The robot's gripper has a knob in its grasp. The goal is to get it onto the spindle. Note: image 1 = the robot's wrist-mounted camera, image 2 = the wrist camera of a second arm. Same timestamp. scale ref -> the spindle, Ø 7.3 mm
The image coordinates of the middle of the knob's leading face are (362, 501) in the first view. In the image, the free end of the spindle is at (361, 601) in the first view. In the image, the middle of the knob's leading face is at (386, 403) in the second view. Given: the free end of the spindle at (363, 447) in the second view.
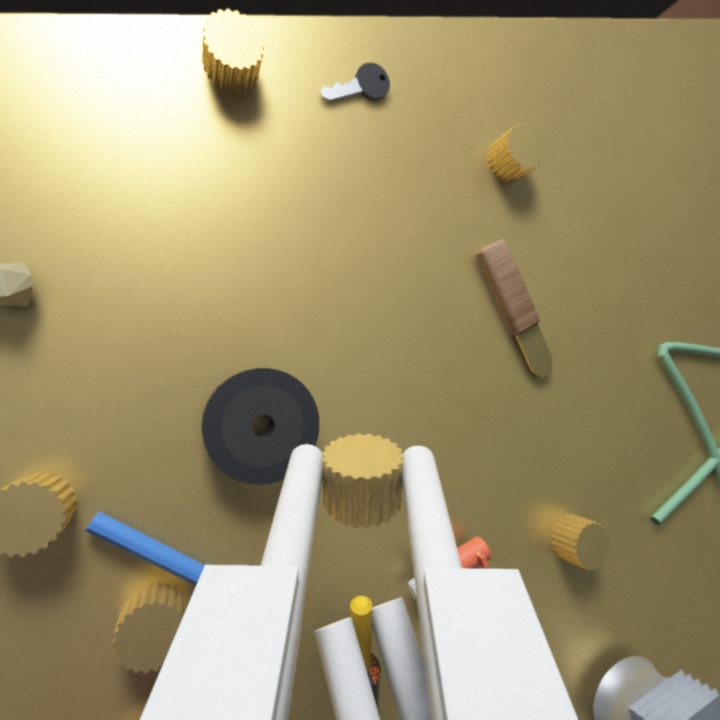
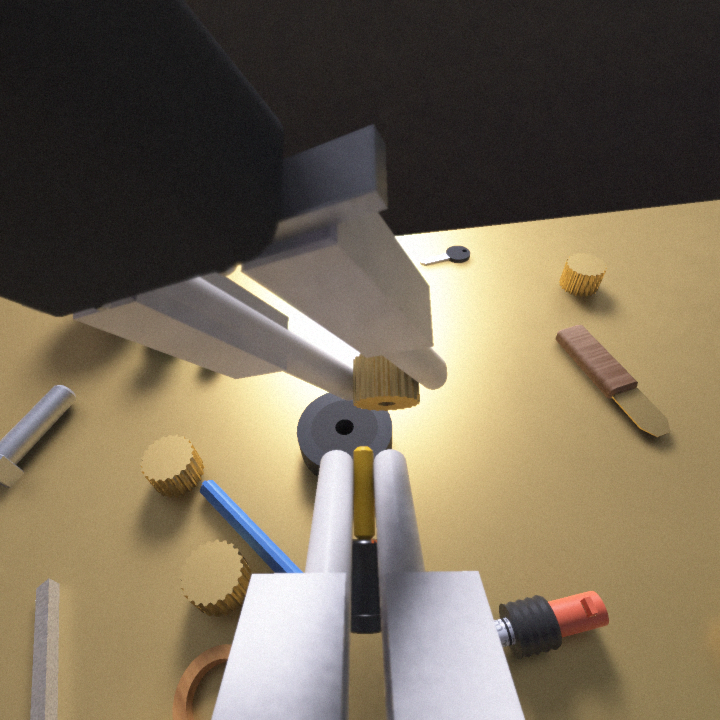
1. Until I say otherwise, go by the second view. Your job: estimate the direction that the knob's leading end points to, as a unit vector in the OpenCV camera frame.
[0.01, 0.95, -0.32]
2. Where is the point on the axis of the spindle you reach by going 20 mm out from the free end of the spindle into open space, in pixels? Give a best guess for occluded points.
(362, 394)
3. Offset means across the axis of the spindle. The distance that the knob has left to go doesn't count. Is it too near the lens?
No
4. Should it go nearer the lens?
Yes
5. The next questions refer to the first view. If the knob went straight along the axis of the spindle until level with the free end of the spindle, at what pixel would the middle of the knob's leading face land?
(361, 546)
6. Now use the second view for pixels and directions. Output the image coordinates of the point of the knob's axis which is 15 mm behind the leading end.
(385, 370)
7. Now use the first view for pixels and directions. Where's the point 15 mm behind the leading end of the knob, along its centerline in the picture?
(362, 465)
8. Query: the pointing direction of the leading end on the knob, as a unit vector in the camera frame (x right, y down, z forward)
[-0.01, 0.93, 0.36]
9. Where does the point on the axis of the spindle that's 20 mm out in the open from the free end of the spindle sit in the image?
(361, 554)
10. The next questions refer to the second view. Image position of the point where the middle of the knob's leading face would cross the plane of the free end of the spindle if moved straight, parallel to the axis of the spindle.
(388, 454)
